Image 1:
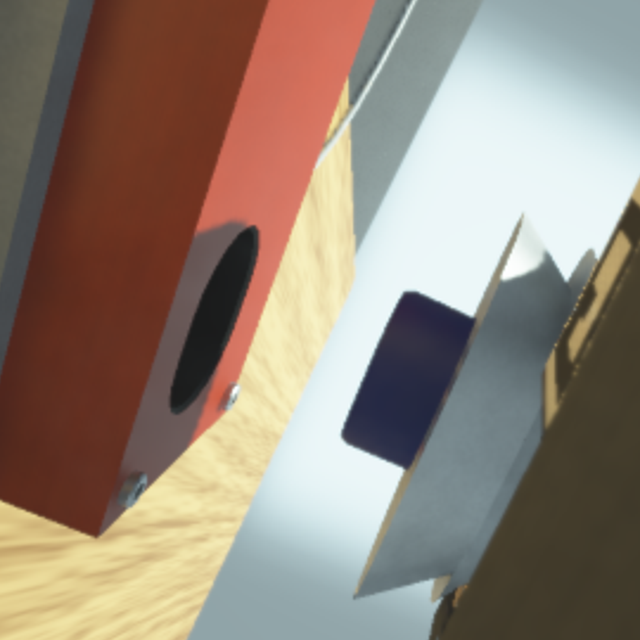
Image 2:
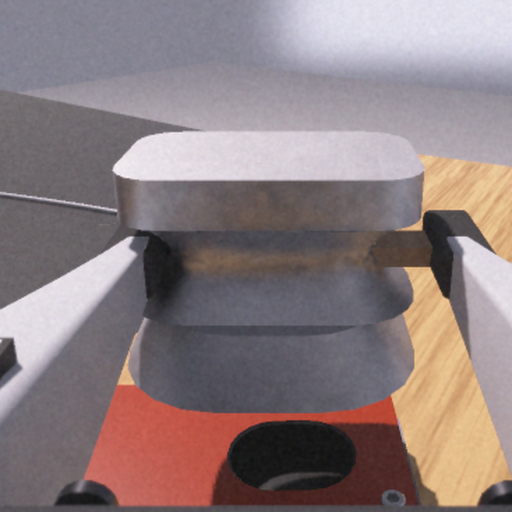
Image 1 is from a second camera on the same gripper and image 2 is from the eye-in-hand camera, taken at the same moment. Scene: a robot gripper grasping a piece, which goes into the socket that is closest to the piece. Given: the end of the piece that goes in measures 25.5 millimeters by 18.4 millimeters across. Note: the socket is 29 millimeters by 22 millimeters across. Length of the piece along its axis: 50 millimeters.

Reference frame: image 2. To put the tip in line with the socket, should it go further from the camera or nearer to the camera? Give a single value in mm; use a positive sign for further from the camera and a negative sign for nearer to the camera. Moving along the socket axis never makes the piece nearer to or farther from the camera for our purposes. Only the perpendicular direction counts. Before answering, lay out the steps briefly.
Image 2: tip at (274, 371), socket at (291, 452)
Image 1: tip at (372, 364), socket at (216, 321)
Let g be the gap along the axis, d the offset away from image 2's camera, and s the offset to the right in image 2
s ≈ -3.8 mm
In image 2 it looks 17.1 mm out along the axis: 0.75 g + 0.66 d + 0.01 s = 17.1
In image 1 it looks 22.0 mm out along the axis: 0.97 g + 0.21 d + 0.09 s = 22.0
Solving: g = 23.1 mm, d = -0.3 mm
=> 0.3
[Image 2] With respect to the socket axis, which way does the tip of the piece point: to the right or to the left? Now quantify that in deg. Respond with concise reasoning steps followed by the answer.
Tip at (274, 371)
50 mm back along its center line: (271, 155)
If it were straight, that would be at (270, 155)
The difference has a component of 0.4 px to the right
At about 5.11 px/mm, that's 0.4 / 5.11 = 0.1 mm
Its back end leans asin(0.1 / 50) = 0° that way
=> 0°
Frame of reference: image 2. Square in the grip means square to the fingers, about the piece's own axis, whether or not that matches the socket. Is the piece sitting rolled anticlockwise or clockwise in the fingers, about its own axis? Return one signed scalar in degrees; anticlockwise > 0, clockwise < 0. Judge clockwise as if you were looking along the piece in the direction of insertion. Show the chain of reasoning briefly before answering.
Across its tip, its midline runs from (220, 371) to (327, 371)
Square in the fingers, that would run from (220, 371) to (327, 371)
So it's rolled about 0°
=> 0
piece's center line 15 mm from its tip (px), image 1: (465, 405)
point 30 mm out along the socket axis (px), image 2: (291, 343)
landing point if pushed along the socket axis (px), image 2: (275, 453)
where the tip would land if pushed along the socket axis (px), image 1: (223, 298)
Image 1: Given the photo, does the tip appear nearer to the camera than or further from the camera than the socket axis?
nearer
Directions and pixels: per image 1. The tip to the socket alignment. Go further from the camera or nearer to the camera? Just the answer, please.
further
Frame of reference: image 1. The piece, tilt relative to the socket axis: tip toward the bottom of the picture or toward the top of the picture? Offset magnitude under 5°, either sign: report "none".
none
